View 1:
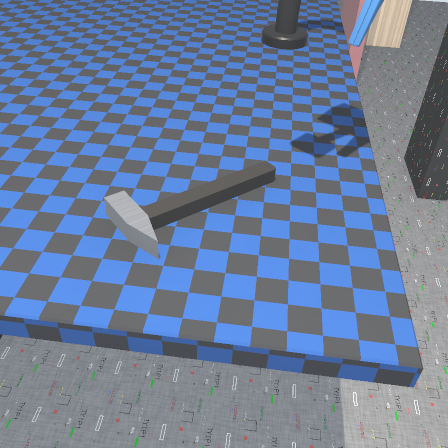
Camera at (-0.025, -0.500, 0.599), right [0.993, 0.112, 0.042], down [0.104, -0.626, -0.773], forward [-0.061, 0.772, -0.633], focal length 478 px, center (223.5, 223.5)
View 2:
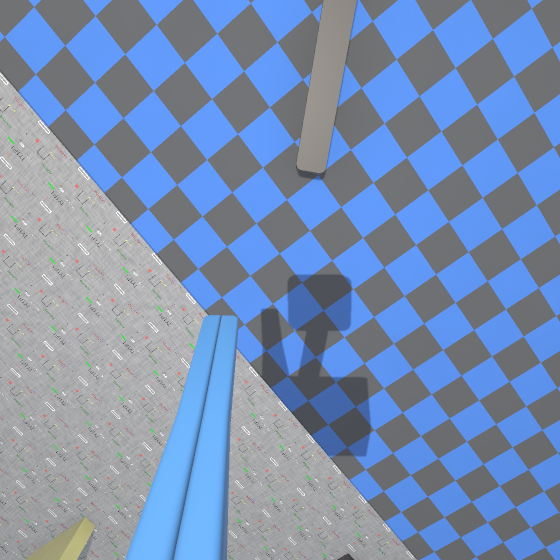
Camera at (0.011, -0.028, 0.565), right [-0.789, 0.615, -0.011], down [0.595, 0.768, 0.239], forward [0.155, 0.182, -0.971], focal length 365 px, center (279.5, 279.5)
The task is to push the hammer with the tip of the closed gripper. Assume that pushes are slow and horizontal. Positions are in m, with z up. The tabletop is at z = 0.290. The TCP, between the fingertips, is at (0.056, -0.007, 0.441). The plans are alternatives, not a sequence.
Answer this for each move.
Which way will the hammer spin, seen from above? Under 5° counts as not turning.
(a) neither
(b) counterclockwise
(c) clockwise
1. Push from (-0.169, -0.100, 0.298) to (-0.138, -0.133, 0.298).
a
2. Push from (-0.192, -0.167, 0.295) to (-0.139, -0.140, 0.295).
a
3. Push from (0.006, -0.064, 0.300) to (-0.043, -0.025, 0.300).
b
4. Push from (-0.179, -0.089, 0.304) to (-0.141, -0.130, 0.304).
a
